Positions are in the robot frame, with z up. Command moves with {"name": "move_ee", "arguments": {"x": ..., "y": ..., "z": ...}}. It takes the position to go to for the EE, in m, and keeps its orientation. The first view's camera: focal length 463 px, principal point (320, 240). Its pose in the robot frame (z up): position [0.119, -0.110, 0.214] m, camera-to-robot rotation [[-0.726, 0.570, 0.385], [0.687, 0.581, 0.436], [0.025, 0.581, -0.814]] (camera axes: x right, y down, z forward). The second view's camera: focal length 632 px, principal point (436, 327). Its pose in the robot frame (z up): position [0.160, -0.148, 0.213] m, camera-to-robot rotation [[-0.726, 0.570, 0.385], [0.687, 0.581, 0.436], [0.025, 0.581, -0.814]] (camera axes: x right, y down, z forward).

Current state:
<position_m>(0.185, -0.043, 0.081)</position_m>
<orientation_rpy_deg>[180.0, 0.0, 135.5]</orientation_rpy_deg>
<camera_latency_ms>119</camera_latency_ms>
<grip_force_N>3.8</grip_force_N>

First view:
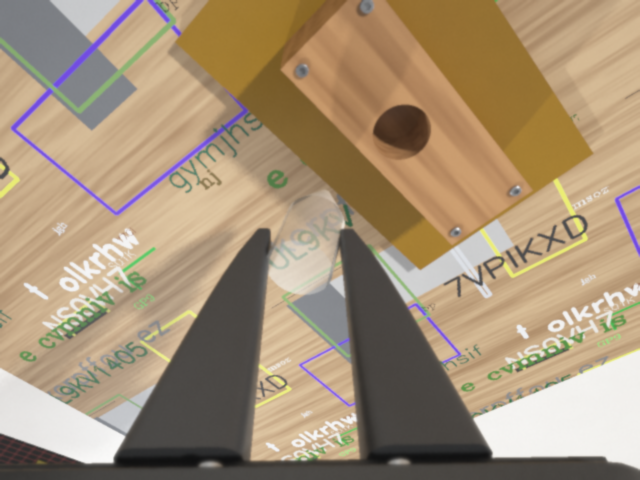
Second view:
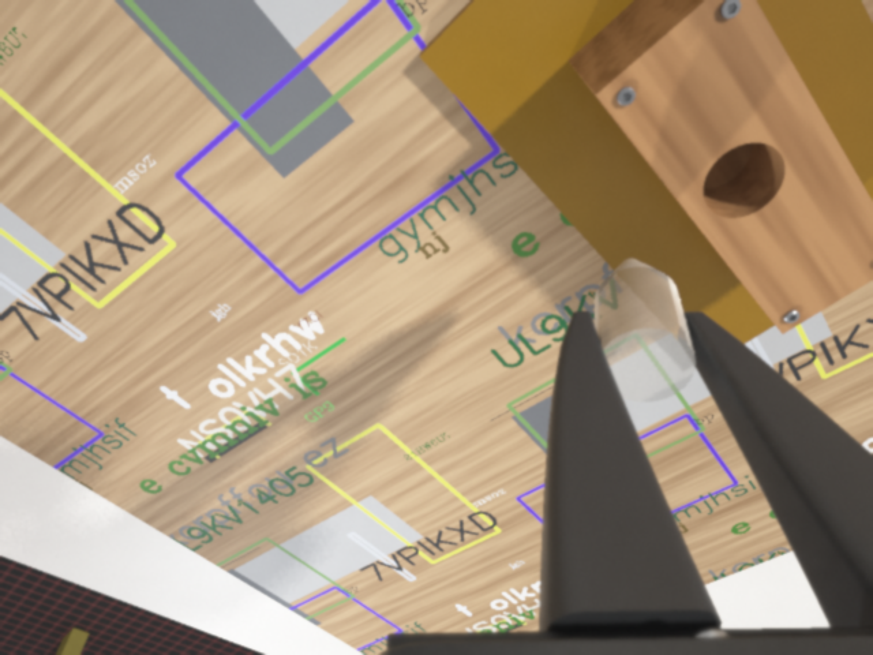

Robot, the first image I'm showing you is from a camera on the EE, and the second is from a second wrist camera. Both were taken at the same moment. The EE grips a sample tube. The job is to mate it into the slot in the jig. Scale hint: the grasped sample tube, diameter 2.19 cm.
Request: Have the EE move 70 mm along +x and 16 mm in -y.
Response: {"name": "move_ee", "arguments": {"x": 0.255, "y": -0.059, "z": 0.081}}
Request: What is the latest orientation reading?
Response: [180.0, 0.0, 135.5]
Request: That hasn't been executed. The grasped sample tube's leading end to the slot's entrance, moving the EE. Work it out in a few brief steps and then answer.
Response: Now at (0.185, -0.043, 0.081)
Move by (-0.038, 0.004, -0.007)
x: 0.185 - 0.038 = 0.147
y: -0.043 + 0.004 = -0.039
z: 0.081 - 0.007 = 0.074
So: {"name": "move_ee", "arguments": {"x": 0.147, "y": -0.039, "z": 0.074}}
